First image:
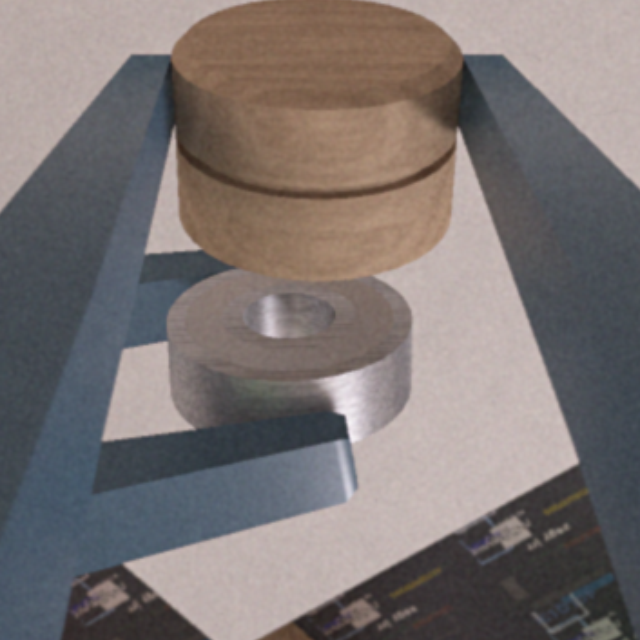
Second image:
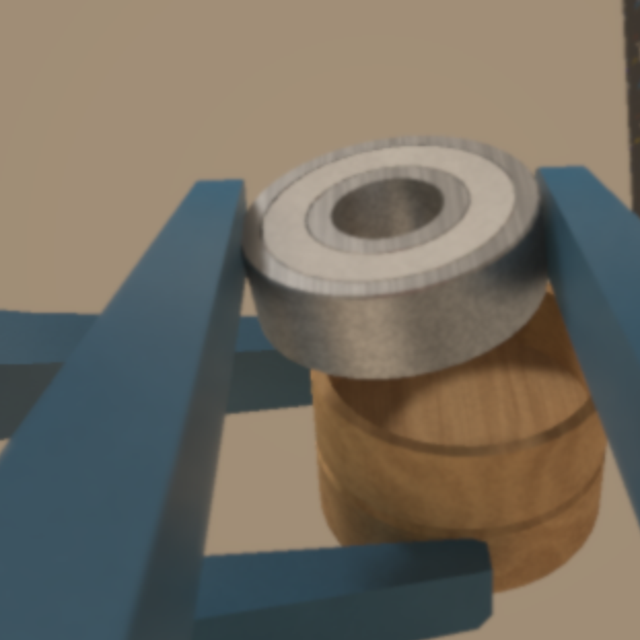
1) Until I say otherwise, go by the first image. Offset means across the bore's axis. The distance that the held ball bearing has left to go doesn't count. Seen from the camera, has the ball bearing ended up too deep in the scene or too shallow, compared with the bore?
Too shallow
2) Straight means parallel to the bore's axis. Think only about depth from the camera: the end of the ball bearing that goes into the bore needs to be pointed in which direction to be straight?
Toward the camera
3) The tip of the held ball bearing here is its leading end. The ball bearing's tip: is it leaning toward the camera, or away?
away
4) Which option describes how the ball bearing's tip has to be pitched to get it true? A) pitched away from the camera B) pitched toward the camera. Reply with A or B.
B
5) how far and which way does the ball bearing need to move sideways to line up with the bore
3.2 mm right
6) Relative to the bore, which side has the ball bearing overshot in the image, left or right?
Left
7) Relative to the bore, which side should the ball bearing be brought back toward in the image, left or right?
Right
